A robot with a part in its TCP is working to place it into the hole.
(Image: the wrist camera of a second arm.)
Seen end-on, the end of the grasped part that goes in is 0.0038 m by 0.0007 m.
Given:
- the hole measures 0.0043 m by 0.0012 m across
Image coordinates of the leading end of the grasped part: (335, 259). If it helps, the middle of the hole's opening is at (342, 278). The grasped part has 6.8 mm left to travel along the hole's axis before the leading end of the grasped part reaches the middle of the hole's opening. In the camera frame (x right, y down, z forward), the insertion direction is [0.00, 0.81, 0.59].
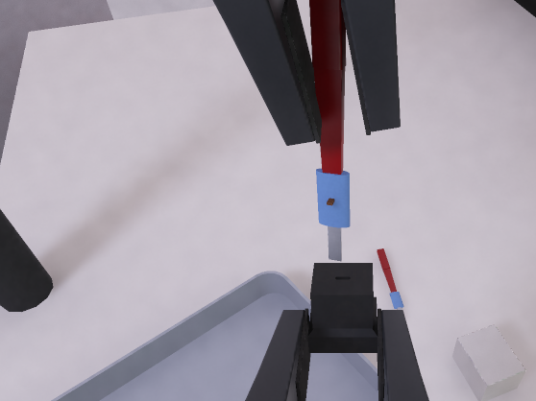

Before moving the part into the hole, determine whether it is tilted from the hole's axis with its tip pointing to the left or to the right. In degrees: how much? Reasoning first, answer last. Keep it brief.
Tip at (335, 259)
50 mm back along its center line: (329, 83)
If it were straight, that would be at (328, 82)
The difference has a component of 1.2 px to the right
At about 4.49 px/mm, that's 1.2 / 4.49 = 0.3 mm
Its rear end leans asin(0.3 / 50) = 0° that way
So: 0°
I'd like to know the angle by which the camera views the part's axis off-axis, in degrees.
52°
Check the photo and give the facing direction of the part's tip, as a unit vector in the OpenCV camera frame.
[-0.01, 0.80, 0.60]
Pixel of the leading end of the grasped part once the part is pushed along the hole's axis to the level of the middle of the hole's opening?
(336, 278)
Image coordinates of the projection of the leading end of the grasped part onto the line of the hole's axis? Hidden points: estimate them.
(342, 259)
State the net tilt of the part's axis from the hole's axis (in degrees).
1°
